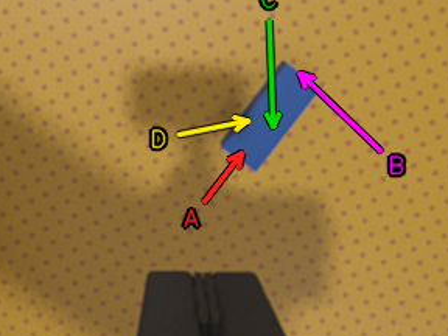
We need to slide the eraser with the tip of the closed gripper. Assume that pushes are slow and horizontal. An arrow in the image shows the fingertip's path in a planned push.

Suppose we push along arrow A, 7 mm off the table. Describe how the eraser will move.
It slides along with almost no turn.

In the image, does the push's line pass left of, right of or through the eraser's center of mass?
Through it

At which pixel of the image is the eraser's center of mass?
(269, 115)

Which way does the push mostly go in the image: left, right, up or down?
up

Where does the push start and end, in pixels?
From (204, 201) to (241, 153)
